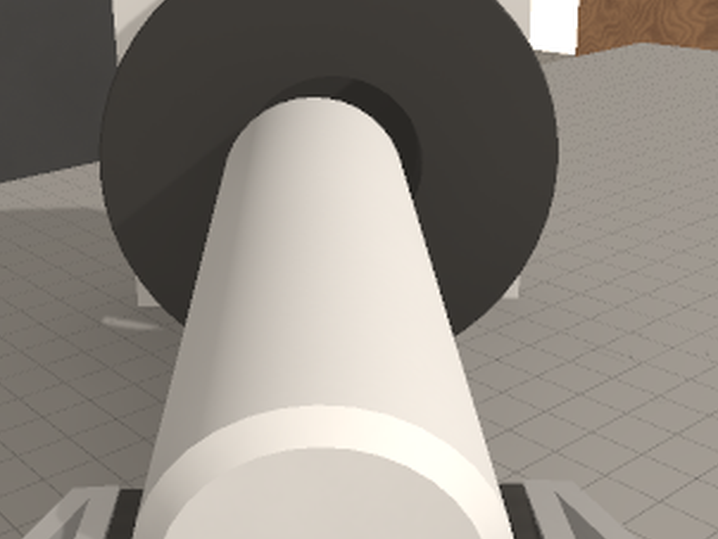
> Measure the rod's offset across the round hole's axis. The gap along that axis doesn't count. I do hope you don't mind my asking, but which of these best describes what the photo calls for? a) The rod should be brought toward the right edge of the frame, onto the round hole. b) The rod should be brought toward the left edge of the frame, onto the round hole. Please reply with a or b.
a
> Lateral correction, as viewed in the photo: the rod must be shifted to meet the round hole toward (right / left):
Right
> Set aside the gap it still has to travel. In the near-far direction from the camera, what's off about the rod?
It's too far from the camera.
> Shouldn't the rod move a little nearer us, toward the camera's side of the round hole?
Yes
